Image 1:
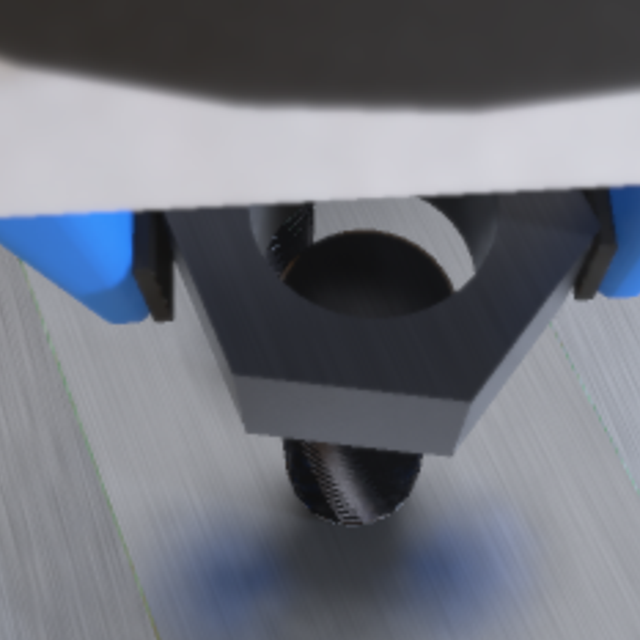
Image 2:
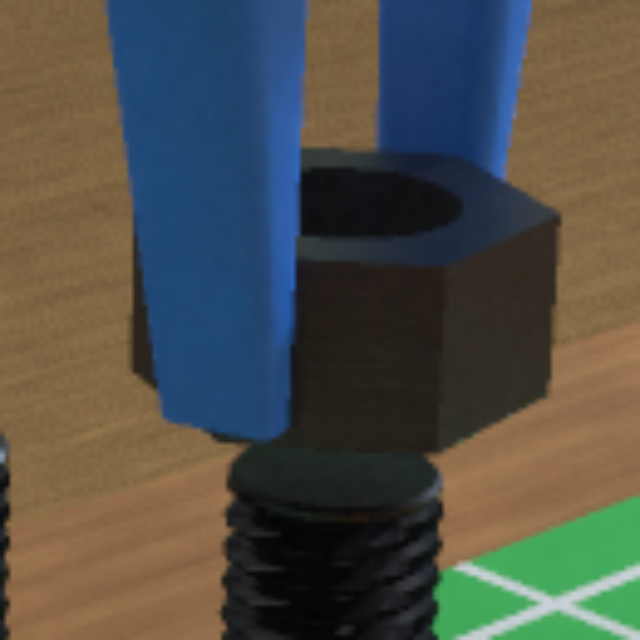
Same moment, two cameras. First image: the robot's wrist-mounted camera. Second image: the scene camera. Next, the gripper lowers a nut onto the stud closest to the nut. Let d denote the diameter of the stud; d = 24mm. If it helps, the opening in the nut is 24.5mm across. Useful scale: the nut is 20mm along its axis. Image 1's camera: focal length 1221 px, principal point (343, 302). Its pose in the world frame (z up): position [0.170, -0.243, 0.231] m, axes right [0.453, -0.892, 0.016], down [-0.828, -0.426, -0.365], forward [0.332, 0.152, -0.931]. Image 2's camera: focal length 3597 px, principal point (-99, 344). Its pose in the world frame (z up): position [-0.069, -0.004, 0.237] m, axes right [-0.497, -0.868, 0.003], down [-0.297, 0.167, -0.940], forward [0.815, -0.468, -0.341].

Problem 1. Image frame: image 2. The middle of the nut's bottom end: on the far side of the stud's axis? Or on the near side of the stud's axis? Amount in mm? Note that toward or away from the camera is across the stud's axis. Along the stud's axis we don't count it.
Far side, 0.1 mm
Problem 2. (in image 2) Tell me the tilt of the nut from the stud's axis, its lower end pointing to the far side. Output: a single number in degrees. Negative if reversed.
0
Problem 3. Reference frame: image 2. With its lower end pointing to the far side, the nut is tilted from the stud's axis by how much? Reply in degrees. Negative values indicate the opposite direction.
0
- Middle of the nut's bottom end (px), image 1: (367, 281)
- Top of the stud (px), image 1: (365, 313)
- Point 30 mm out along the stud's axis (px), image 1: (375, 204)
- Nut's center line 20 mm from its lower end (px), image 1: (373, 203)
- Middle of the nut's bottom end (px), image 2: (337, 385)
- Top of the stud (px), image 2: (335, 468)
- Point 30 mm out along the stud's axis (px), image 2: (348, 202)
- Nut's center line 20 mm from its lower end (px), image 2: (345, 206)
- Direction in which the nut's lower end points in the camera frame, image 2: [0.00, 0.94, 0.34]
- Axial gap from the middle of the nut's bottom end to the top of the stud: 9.6 mm
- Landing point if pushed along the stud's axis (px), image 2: (333, 468)
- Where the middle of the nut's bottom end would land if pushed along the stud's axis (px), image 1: (365, 312)
